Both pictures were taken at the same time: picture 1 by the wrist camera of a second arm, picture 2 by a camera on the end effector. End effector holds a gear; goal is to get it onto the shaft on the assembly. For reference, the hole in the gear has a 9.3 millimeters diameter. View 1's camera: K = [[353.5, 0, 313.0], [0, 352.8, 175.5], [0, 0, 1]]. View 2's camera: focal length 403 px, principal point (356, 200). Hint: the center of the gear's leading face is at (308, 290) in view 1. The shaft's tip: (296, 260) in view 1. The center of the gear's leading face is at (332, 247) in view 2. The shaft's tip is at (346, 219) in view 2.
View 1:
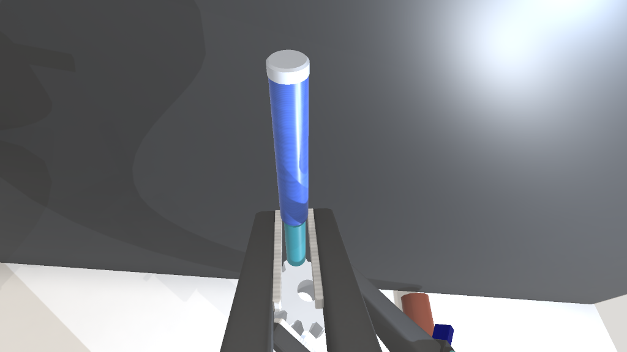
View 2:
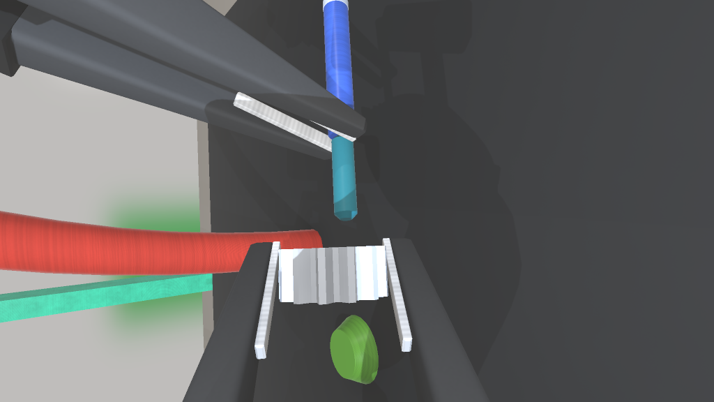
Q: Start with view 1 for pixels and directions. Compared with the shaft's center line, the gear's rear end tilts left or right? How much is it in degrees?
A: 10 degrees left
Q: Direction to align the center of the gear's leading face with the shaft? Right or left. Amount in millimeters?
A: 5 mm left
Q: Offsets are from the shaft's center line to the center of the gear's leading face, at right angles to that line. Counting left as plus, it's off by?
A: -5 mm
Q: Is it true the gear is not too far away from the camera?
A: Yes
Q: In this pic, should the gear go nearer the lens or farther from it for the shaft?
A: Farther
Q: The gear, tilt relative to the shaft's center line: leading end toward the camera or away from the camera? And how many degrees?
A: 5 degrees toward
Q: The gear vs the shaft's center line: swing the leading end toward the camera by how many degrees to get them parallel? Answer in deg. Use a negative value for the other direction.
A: -5
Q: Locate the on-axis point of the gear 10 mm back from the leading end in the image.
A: (304, 299)
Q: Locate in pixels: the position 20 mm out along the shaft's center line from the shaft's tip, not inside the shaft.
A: (297, 283)
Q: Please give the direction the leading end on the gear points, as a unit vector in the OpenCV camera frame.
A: [0.19, -0.62, -0.76]
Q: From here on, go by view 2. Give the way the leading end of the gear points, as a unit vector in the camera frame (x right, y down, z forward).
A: [-0.04, -0.99, 0.12]
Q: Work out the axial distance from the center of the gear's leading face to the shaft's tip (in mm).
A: 11
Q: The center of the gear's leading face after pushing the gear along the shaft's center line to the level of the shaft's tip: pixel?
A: (331, 213)
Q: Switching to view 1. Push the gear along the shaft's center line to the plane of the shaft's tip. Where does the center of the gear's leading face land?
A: (308, 277)
